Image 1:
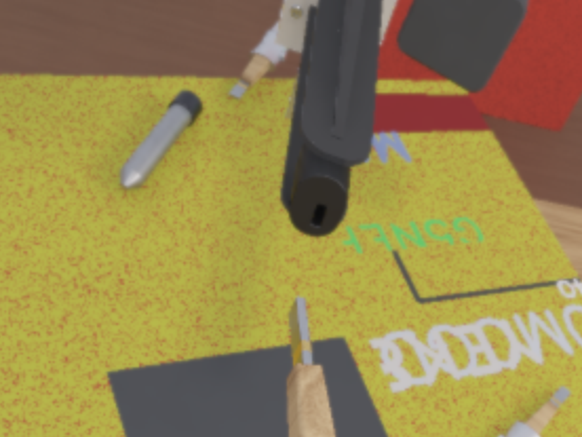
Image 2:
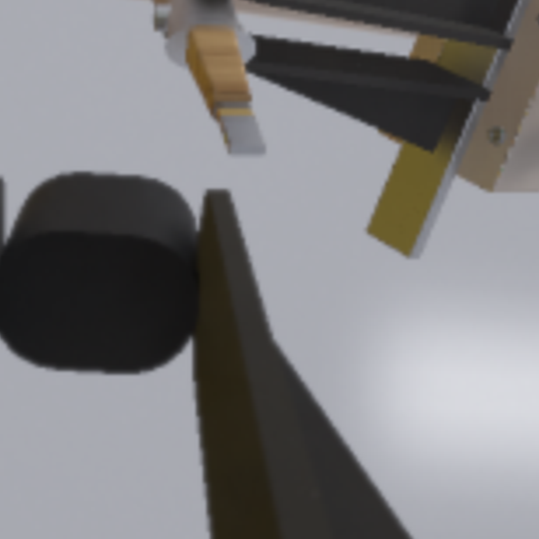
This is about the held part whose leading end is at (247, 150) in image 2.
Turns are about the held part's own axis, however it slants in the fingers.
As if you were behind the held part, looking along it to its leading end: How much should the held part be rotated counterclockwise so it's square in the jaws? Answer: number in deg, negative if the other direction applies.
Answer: 18

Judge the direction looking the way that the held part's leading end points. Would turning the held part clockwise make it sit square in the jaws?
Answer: no

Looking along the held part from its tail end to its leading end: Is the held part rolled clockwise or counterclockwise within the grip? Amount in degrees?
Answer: clockwise, 18°

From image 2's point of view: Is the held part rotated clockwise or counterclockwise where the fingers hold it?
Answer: counterclockwise

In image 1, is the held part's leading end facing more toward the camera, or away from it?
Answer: away
